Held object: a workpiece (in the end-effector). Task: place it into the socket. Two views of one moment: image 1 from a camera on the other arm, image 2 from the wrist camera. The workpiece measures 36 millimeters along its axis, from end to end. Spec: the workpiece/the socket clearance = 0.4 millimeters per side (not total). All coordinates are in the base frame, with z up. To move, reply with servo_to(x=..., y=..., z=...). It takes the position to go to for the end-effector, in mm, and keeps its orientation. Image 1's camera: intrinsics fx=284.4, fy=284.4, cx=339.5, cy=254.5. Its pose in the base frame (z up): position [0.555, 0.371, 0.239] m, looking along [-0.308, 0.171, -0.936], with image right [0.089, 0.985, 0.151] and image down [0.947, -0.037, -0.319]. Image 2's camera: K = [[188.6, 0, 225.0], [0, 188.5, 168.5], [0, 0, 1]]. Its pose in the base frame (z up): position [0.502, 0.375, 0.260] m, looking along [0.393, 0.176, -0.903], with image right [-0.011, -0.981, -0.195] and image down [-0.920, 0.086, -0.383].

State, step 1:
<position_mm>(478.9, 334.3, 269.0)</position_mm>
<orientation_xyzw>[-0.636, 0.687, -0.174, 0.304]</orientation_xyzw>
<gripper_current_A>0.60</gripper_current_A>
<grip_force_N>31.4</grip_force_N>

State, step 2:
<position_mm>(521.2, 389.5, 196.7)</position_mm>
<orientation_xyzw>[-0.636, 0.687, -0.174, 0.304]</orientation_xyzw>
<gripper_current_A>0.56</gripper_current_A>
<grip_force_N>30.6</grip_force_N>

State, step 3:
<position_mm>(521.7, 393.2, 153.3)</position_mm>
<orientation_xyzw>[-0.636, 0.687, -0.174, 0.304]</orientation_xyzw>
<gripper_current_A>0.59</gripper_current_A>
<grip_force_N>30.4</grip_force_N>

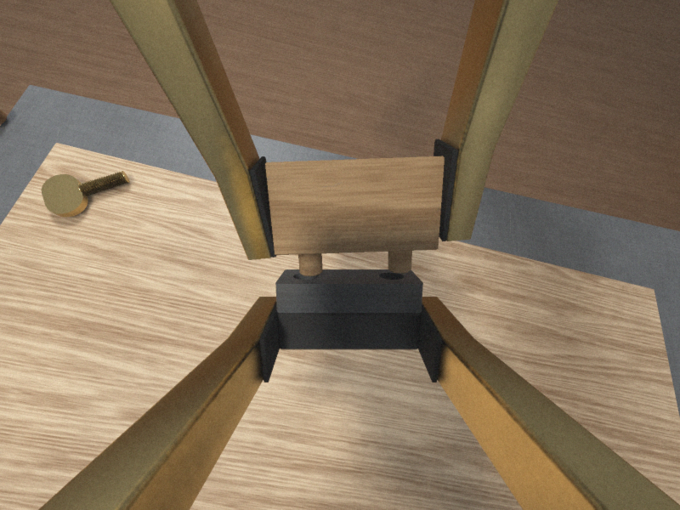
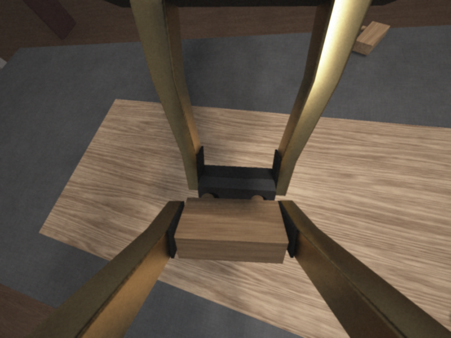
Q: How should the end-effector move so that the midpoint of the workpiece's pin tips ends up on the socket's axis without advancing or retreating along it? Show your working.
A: Now at (521.7, 393.2, 153.3)
Move by (-1.5, -1.7, -2.6)
x: 521.7 - 1.5 = 520.2
y: 393.2 - 1.7 = 391.5
z: 153.3 - 2.6 = 150.7
Answer: servo_to(x=520.2, y=391.5, z=150.7)
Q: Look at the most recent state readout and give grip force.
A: 30.4 N
